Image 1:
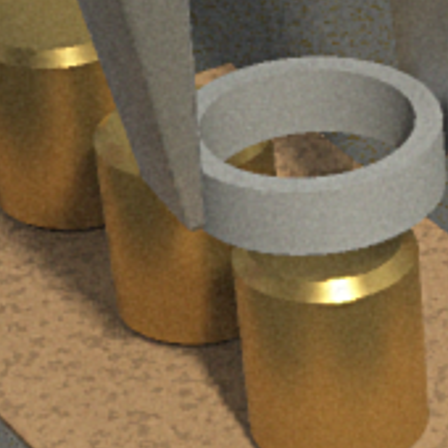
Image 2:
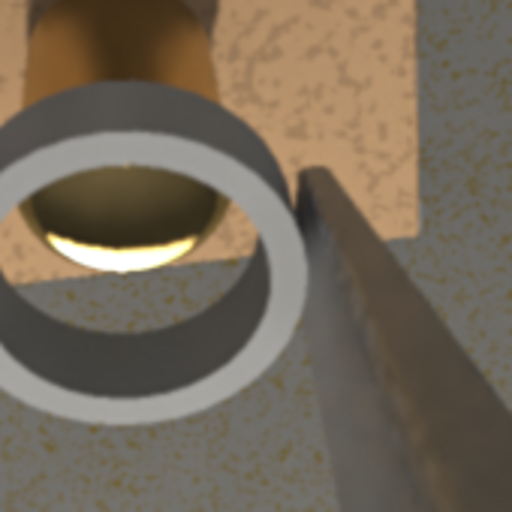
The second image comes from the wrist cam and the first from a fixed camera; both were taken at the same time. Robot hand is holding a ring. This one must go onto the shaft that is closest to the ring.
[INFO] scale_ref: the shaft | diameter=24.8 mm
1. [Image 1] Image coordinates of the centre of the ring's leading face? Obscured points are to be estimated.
x=314, y=185
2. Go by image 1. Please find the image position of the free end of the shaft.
x=324, y=239
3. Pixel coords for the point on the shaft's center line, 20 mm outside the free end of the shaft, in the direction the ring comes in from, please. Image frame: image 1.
x=313, y=110
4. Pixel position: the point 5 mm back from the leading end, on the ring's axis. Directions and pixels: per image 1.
x=311, y=153
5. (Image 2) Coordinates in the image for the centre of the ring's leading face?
x=124, y=227
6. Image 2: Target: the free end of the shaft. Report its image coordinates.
x=125, y=192
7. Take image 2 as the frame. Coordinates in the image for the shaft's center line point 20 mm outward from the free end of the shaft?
x=130, y=313
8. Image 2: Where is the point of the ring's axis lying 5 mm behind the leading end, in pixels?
x=125, y=257
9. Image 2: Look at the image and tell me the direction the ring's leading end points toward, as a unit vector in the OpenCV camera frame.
[-0.04, -0.44, 0.90]
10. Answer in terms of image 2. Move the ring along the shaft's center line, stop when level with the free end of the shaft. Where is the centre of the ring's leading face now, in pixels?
x=122, y=183
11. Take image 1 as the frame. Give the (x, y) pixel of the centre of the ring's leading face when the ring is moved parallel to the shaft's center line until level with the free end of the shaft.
x=319, y=235
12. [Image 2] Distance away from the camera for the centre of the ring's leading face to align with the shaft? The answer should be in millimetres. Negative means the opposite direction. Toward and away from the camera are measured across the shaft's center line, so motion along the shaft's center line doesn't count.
1
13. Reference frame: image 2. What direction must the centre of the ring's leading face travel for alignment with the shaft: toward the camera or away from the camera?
away
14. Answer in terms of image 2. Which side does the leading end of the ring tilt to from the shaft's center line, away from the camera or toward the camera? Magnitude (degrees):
0 deg
